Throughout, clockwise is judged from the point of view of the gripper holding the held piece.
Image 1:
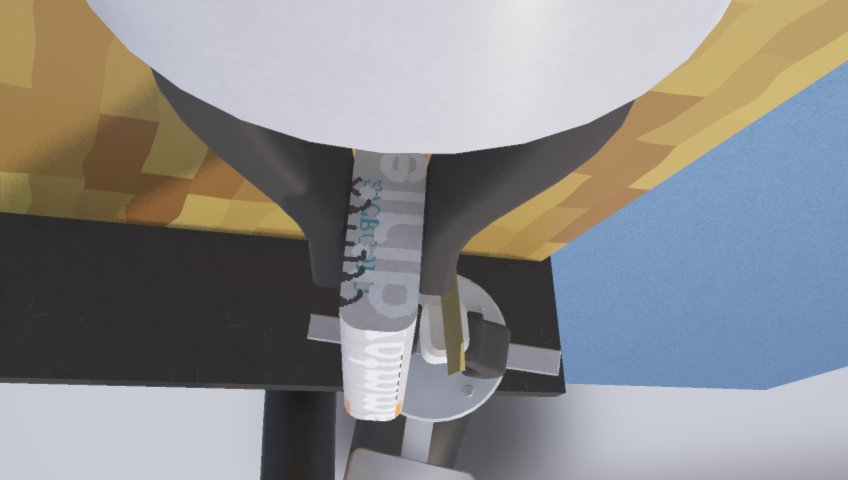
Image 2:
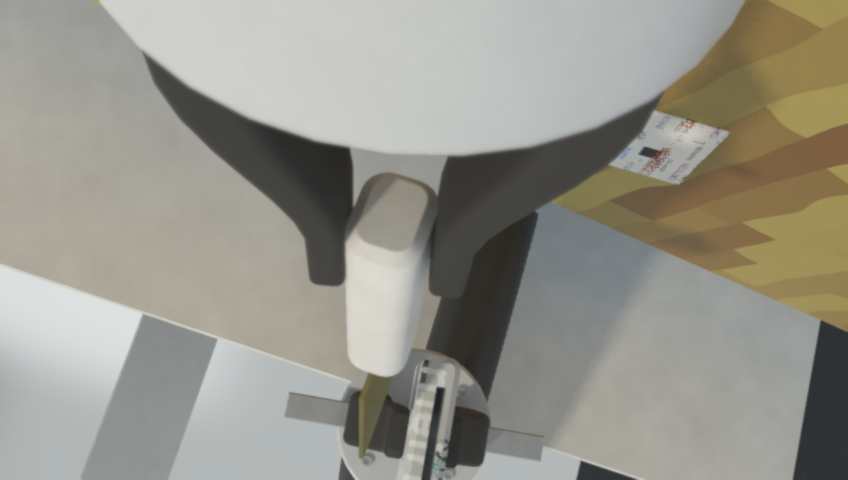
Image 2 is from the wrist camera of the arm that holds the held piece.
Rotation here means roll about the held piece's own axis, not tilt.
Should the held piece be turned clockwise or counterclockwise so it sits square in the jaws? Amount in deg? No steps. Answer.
14° counterclockwise
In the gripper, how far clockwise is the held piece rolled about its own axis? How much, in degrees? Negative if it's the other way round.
14
